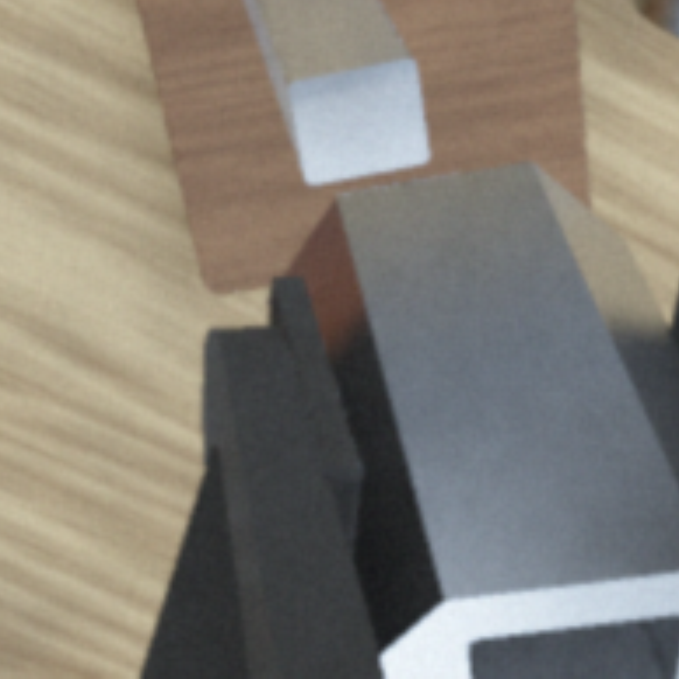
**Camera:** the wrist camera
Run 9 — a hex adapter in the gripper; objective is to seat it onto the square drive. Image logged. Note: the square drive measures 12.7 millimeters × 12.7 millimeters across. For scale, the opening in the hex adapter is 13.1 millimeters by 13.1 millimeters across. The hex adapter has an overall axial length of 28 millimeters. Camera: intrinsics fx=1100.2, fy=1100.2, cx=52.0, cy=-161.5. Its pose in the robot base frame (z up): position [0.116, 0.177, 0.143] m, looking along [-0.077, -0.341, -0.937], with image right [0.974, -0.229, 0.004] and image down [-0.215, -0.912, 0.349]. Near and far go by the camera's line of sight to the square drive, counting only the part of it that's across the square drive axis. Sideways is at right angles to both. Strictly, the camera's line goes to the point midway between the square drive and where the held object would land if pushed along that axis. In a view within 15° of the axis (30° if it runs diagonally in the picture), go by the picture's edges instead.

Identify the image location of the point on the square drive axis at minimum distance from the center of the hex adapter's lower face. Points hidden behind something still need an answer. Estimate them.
(423, 265)
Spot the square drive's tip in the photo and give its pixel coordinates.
(359, 123)
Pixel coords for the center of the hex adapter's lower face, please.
(440, 267)
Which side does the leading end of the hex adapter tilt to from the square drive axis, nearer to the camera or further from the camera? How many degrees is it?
nearer, 15°
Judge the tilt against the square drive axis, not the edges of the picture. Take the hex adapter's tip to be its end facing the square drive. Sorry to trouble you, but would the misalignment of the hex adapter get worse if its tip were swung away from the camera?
No
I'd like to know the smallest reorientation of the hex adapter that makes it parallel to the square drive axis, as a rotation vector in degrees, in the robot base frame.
[-15, 3, 0]
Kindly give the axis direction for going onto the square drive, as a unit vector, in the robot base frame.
[0.00, 0.00, -1.00]
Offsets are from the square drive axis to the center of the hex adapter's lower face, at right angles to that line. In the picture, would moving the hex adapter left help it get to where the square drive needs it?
Yes
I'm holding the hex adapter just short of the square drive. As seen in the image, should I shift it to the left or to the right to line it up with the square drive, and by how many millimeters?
To the left, 1 mm
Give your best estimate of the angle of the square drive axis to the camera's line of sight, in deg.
38°
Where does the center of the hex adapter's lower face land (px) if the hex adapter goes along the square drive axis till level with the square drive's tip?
(374, 125)
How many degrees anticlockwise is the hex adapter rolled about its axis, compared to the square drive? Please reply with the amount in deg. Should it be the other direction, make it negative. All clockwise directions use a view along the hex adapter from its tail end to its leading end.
+2
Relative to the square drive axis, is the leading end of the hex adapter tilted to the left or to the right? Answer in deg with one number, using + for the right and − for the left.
+6
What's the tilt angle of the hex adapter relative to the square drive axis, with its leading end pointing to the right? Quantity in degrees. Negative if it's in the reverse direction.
+6
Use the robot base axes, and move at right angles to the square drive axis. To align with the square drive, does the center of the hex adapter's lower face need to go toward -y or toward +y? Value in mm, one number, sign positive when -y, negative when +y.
-1
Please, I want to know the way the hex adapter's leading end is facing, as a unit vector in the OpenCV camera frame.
[-0.02, -0.59, 0.81]
